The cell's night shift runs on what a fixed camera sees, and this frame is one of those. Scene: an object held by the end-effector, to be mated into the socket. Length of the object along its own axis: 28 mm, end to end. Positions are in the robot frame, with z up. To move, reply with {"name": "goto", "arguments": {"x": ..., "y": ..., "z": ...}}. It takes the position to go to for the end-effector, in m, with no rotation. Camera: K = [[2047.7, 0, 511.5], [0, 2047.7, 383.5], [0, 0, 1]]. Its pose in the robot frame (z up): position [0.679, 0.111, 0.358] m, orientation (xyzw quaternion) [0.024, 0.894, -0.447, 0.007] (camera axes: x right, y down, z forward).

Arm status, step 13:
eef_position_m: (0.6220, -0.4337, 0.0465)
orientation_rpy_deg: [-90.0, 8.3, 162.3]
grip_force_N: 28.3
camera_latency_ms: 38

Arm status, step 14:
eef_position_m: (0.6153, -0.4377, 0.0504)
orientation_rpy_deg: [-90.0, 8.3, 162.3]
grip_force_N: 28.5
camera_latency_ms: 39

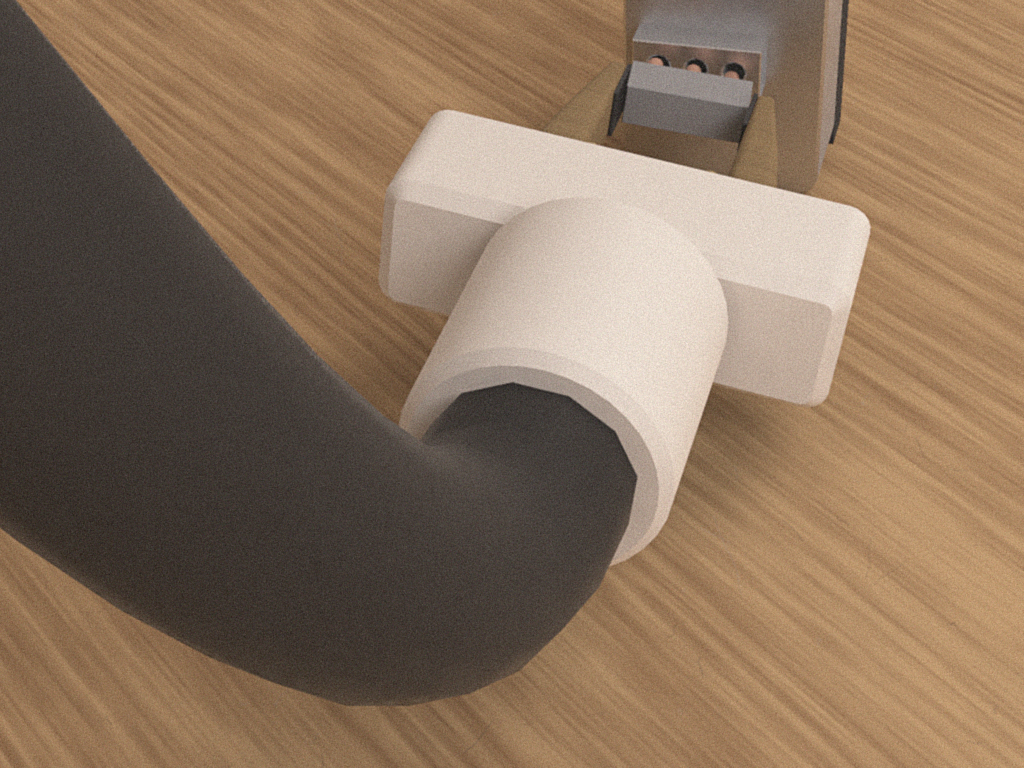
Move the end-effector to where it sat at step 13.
{"name": "goto", "arguments": {"x": 0.6220, "y": -0.4337, "z": 0.0465}}
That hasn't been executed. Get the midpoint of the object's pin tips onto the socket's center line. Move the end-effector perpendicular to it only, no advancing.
{"name": "goto", "arguments": {"x": 0.6152, "y": -0.4377, "z": 0.0490}}
